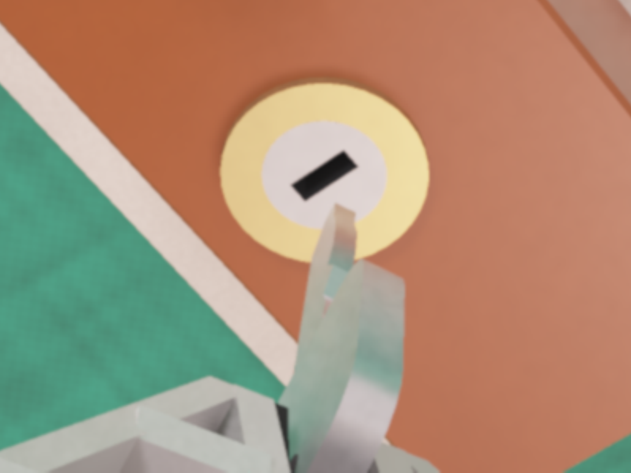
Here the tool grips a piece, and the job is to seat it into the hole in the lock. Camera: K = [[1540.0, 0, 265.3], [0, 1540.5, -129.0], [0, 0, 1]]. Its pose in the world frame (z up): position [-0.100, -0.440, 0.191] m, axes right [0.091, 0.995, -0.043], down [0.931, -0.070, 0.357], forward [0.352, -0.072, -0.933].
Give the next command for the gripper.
Swing the piece's rear end 3.1 degrees right and 10.5 degrees to the far side, pivoting on its tip. Twist it 26.7 degrees clockwise, as seen from its rear end. Shift the piece 1 mm left and 7 mm to the far side. Then guide it straight in.
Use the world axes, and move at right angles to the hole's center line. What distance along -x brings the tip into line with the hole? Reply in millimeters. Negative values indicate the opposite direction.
-7
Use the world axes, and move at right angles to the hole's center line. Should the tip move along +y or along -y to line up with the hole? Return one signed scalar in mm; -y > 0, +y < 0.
2
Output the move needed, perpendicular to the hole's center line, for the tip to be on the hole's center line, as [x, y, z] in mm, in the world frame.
[6.6, -2.0, 0.0]
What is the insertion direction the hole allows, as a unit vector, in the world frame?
[0.00, 0.00, -1.00]
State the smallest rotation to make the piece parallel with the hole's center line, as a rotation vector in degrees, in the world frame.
[-2, 11, 0]
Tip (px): [340, 216]
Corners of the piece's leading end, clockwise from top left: [334, 202], [355, 212], [346, 230], [325, 220]
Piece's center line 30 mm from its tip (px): [318, 397]
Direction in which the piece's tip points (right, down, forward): [0.10, -0.18, 0.98]
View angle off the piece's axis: 23.2 degrees
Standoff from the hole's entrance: 17 mm
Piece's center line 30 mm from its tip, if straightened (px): [341, 469]
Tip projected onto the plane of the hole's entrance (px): [340, 114]
